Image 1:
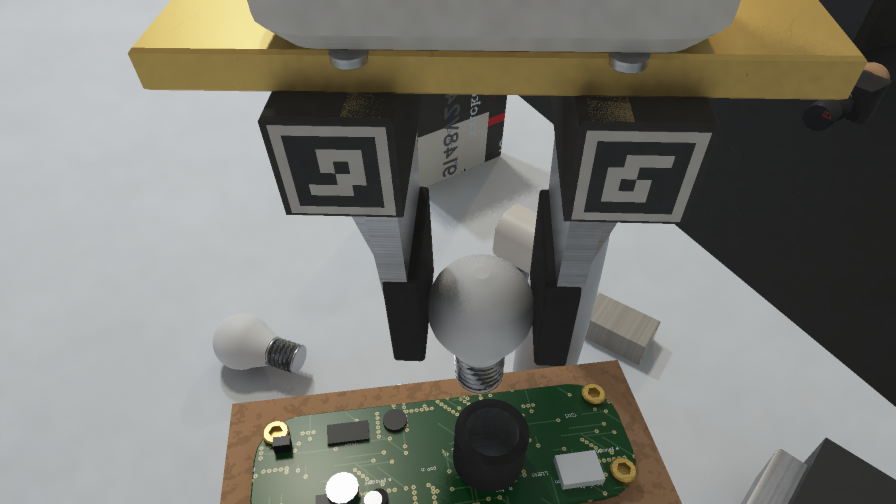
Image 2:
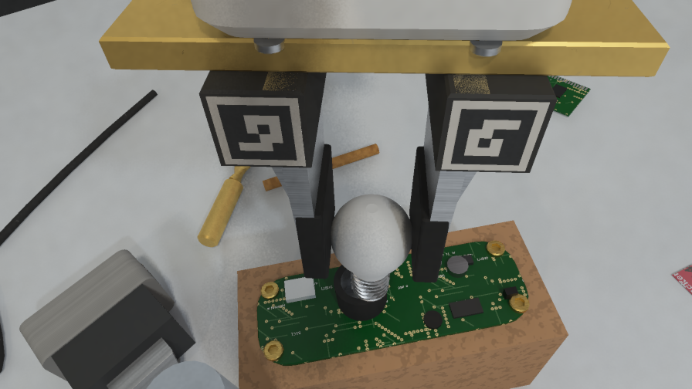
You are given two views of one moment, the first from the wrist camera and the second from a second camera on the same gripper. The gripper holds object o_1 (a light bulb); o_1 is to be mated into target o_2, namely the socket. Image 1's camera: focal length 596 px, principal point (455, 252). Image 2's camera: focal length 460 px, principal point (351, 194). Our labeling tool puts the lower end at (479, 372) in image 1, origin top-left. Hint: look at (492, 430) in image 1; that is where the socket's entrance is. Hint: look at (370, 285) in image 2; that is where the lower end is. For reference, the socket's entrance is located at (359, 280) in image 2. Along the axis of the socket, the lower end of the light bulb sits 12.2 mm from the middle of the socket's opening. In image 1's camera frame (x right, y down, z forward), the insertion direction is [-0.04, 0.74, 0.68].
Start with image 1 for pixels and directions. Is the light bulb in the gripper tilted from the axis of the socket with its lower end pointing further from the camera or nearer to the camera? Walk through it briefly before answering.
Lower end at (479, 372)
30 mm back along its center line: (481, 295)
If it were straight, that would be at (489, 286)
The difference has a component of 9.1 px nearer to the camera
At about 3.49 px/mm, that's 9.1 / 3.49 = 2.6 mm
Its back end leans asin(2.6 / 30) = 5° that way, so its lower end points further from the camera
Final answer: Further
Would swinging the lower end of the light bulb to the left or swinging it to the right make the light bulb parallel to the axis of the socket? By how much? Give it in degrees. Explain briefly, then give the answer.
Lower end at (479, 372)
30 mm back along its center line: (481, 295)
If it were straight, that would be at (489, 286)
The difference has a component of 6.4 px to the left
At about 4.84 px/mm, that's 6.4 / 4.84 = 1.3 mm
Its back end leans asin(1.3 / 30) = 2° that way, so its lower end points to the right
Final answer: Left, 2°
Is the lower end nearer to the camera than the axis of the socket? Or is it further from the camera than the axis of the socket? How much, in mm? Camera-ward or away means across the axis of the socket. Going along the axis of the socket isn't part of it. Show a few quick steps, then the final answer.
Image 1: lower end at (479, 372), socket at (492, 430)
Image 2: lower end at (370, 285), socket at (359, 280)
Let g be the gap along the axis, d the offset away from image 1's camera, and s the offset to the right in image 1
s ≈ -5.0 mm
In image 1 it looks 12.7 mm out along the axis: 0.52 g + 0.85 d + 0.03 s = 12.7
In image 2 it looks -2.0 mm out along the axis: 0.47 g - 0.86 d + 0.22 s = -2.0
Solving: g = 12.1 mm, d = 7.7 mm
Final answer: Further, 7.7 mm
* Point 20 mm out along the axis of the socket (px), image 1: (499, 383)
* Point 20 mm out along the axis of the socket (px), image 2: (356, 250)
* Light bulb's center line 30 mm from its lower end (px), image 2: (371, 225)
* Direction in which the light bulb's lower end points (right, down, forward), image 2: [0.02, 0.68, 0.73]
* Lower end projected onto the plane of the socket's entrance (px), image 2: (371, 302)
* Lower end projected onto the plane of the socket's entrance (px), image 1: (475, 401)
